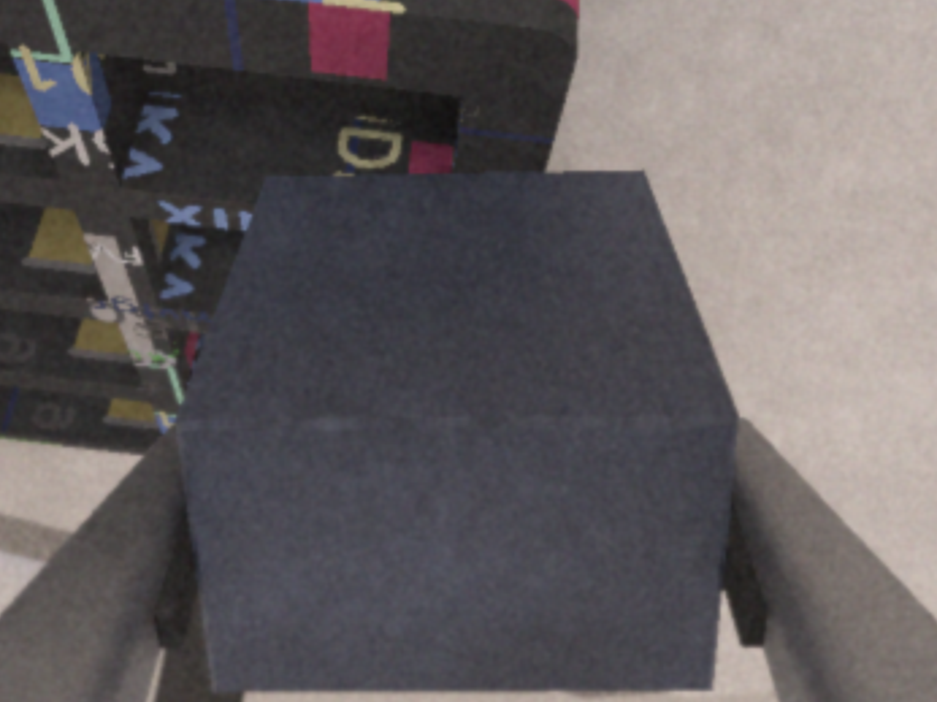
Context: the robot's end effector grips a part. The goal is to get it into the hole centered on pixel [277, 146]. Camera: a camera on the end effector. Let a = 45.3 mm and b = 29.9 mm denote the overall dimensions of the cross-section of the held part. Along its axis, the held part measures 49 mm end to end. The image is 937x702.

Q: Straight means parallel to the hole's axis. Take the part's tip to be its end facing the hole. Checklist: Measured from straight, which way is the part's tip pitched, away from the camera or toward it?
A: The tip is pitched 33° away from the camera.
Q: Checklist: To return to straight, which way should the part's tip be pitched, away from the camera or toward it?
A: The tip should be pitched 33° toward the camera.
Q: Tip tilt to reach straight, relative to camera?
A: 33° toward the camera.
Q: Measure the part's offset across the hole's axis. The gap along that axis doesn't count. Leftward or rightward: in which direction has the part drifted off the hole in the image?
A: Rightward
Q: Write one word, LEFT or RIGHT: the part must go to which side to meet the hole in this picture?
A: LEFT
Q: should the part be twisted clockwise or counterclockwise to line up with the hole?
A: clockwise
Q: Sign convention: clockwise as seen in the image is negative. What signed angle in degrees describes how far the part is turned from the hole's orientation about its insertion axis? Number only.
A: 7
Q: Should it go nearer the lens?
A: Yes
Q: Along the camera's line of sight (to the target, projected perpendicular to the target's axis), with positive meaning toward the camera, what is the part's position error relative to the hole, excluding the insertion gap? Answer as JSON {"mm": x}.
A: {"mm": -1.4}
